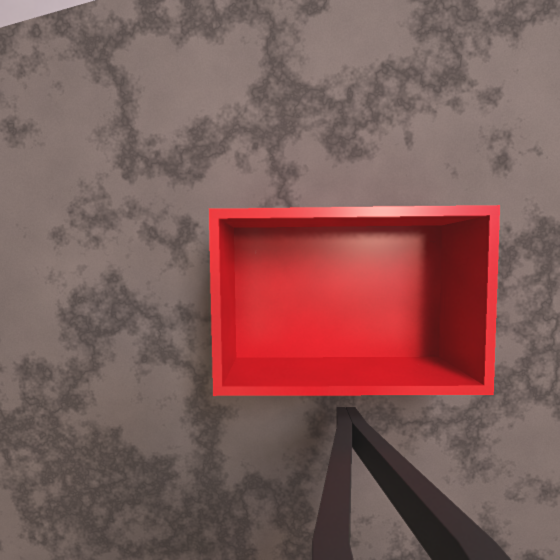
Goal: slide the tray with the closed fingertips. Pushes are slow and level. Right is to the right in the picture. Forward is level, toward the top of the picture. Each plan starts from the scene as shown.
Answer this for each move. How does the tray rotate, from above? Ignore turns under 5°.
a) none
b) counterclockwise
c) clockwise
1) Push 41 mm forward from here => a
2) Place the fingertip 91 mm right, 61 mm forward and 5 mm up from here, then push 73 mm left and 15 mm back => c
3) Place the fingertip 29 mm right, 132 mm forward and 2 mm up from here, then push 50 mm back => c
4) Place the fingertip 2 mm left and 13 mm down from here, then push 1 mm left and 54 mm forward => a
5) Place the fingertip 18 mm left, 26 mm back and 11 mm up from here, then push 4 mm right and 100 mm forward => c
